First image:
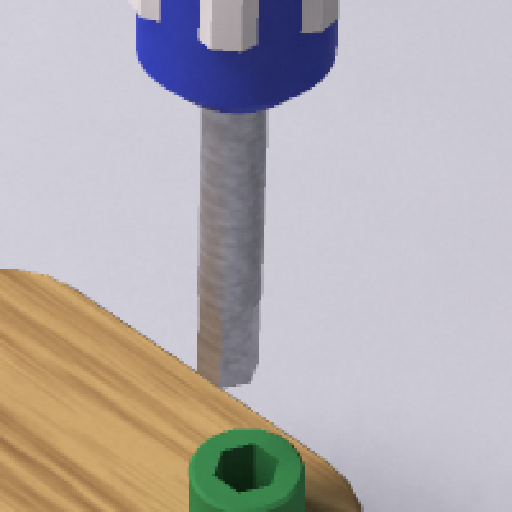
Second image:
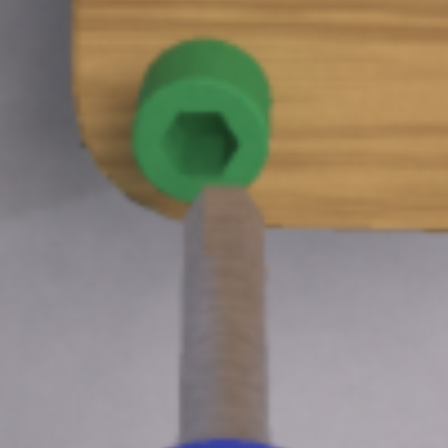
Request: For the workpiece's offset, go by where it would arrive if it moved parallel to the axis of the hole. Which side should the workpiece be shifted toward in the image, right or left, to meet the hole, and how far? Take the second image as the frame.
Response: Left, 2.6 mm

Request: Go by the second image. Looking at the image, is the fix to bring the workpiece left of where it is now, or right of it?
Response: The fix is to bring it left.

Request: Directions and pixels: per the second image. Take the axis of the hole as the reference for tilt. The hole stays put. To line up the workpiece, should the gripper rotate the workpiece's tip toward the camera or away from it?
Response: Rotate the tip 5° away from the camera.

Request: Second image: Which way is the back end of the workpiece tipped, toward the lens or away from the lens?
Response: Away from the lens

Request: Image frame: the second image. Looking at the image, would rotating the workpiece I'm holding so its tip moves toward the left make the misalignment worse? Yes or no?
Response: Yes
